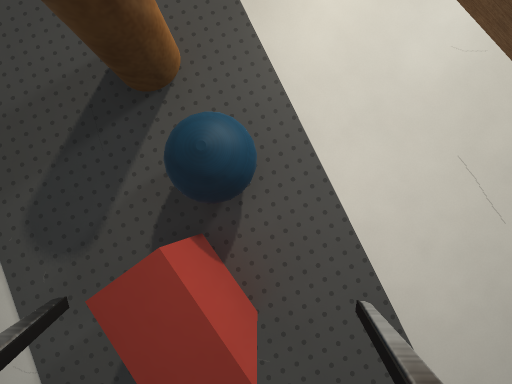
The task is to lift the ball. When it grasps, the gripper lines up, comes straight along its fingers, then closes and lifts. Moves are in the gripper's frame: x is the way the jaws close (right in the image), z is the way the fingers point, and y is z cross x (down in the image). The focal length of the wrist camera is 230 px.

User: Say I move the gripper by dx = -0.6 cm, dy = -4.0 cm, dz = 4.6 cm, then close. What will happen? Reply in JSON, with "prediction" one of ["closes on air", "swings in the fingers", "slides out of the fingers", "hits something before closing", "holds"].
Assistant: {"prediction": "holds"}

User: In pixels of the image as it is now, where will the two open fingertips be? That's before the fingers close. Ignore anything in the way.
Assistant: [114, 171] and [315, 172]

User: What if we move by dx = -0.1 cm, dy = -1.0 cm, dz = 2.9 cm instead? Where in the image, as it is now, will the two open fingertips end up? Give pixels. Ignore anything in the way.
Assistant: [110, 239] and [329, 241]

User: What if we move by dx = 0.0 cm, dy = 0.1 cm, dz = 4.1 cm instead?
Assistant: [130, 247] and [323, 249]

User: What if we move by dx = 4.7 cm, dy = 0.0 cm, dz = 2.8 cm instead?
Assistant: [213, 260] and [430, 262]

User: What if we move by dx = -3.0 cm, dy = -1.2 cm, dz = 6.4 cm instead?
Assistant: [99, 211] and [266, 212]
